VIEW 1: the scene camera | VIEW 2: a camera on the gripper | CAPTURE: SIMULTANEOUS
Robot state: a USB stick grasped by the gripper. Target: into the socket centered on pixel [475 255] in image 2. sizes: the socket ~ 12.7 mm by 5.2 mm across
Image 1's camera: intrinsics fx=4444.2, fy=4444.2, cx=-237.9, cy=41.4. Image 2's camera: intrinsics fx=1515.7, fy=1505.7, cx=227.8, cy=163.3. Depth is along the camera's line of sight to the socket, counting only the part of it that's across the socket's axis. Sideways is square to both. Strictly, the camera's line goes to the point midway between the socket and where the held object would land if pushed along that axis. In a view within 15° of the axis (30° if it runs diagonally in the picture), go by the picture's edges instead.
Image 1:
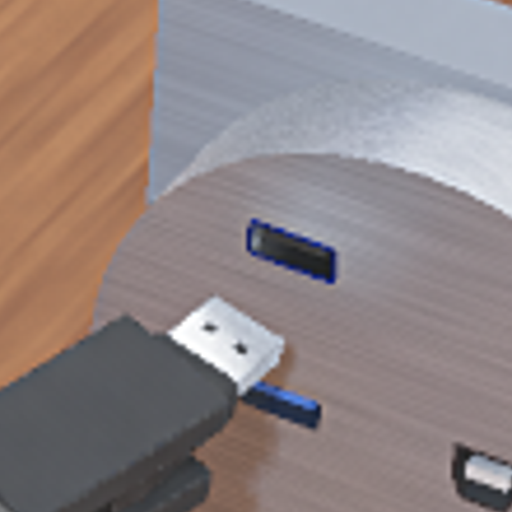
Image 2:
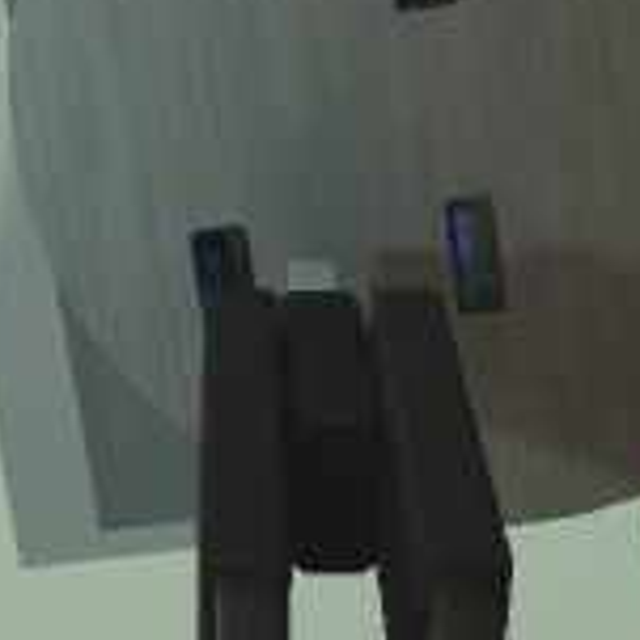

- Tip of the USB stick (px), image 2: [309, 316]

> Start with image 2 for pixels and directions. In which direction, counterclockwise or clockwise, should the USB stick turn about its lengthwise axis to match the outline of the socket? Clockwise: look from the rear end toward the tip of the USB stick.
Counterclockwise

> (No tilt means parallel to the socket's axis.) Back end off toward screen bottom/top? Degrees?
Toward screen bottom, 7°
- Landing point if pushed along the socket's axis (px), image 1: [274, 297]
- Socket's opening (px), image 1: [279, 402]

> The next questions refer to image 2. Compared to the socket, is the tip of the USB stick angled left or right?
Left.

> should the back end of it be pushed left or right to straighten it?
left
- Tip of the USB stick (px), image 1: [246, 328]
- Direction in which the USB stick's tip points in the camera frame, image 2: [0.00, -0.27, 0.96]

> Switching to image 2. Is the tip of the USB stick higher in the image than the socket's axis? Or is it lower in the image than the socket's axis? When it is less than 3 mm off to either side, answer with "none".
Lower

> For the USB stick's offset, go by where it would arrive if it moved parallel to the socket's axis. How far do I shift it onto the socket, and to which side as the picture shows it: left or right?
17.3 mm to the right

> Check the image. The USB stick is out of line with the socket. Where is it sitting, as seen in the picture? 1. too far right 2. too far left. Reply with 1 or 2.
2
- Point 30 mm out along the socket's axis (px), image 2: [506, 325]
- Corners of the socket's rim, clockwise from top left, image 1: [240, 372], [321, 403], [318, 432], [238, 401]
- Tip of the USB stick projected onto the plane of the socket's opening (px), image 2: [310, 297]
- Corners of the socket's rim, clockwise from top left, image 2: [442, 200], [492, 193], [508, 310], [459, 316]
